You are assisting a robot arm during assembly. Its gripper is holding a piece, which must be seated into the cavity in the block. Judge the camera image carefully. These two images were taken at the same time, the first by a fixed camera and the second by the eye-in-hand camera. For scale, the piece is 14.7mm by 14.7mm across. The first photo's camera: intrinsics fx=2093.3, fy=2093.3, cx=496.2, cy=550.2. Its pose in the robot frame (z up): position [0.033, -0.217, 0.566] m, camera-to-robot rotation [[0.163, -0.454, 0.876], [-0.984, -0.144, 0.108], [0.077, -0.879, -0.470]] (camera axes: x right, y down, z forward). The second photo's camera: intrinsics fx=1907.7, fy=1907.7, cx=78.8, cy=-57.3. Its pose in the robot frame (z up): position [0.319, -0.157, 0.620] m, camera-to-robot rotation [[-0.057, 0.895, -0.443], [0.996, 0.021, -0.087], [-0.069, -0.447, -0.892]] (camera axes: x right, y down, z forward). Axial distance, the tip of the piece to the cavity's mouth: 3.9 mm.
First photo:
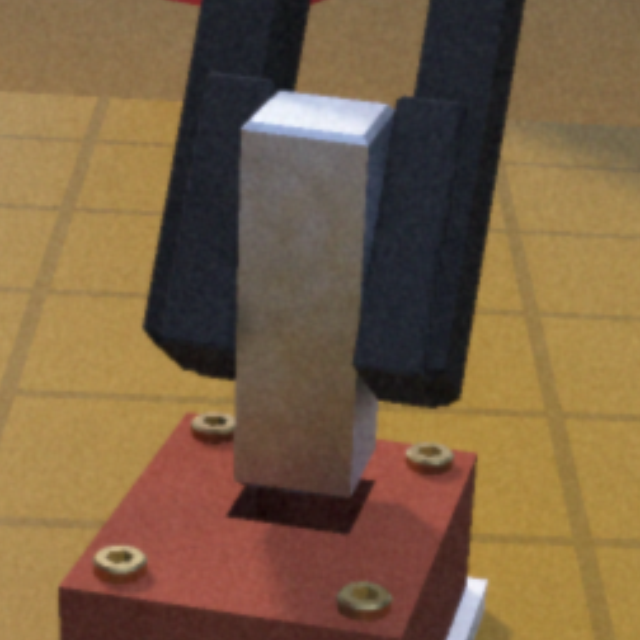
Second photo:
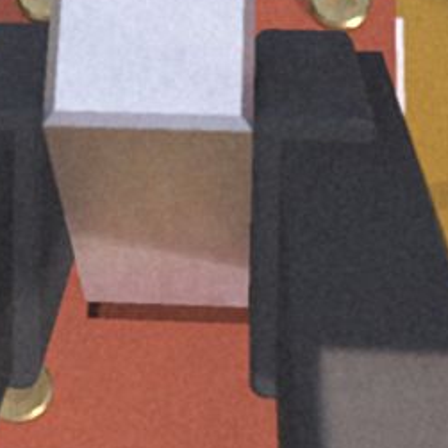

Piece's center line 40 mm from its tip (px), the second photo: (154, 59)
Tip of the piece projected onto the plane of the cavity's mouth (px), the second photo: (170, 241)
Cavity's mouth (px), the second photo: (173, 239)
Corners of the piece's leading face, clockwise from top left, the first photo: (268, 441), (367, 456), (344, 499), (241, 484)
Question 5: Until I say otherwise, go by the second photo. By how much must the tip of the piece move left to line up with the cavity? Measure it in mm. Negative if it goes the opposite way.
-0.3
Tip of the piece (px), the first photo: (305, 470)
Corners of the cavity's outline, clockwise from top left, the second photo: (95, 159), (258, 164), (255, 324), (86, 318)
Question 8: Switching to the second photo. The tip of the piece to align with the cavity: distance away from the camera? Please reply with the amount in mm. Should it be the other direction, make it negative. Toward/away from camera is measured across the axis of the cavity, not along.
0.2
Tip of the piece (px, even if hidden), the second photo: (169, 228)
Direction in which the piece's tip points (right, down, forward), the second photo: [0.07, 0.45, 0.89]
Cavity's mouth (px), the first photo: (302, 498)
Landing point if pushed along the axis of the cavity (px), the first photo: (304, 498)
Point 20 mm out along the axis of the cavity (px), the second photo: (167, 167)
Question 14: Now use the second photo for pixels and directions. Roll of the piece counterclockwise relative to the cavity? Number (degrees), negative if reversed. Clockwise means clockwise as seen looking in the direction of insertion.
0
